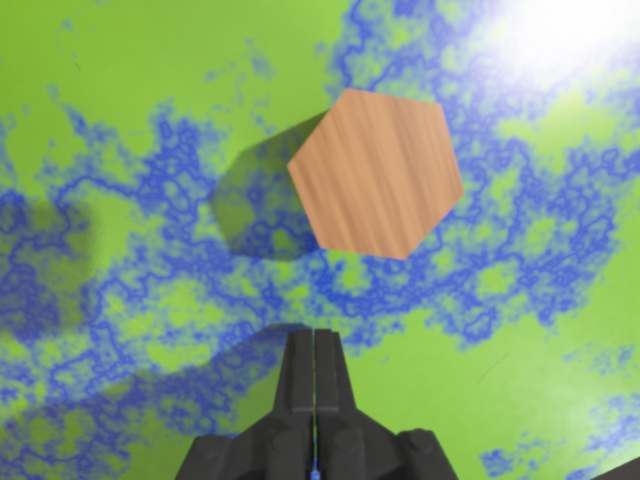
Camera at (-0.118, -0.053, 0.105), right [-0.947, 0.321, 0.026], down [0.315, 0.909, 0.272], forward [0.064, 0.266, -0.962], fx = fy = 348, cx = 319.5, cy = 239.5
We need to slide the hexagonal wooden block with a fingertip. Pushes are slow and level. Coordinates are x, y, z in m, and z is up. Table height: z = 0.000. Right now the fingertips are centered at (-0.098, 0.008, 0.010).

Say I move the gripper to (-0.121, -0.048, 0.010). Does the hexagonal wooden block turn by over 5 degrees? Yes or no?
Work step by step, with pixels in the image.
The push goes from (313, 356) to (327, 157).
In the image, it goes mostly up.
The center of mass is at (364, 172). Projected to the push's height, it's at (359, 169).
The push's line passes left of the center of mass.
Pushing up, left of the center of mass, turns it clockwise.
Answer: Yes
